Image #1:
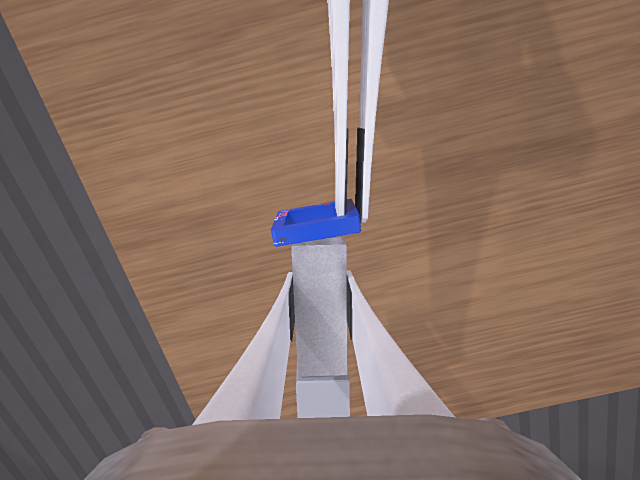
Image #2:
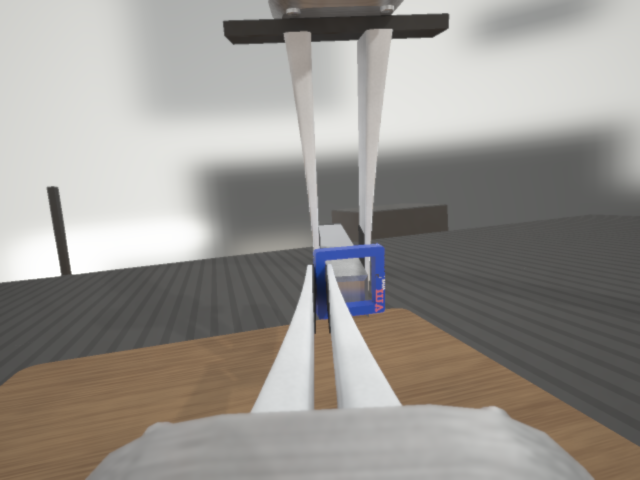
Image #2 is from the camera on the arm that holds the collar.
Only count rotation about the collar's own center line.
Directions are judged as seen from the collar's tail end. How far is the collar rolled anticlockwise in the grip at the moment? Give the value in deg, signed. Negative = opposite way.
0.0

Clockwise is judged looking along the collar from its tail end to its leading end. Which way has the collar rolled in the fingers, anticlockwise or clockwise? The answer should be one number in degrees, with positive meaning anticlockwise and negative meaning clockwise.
0.0
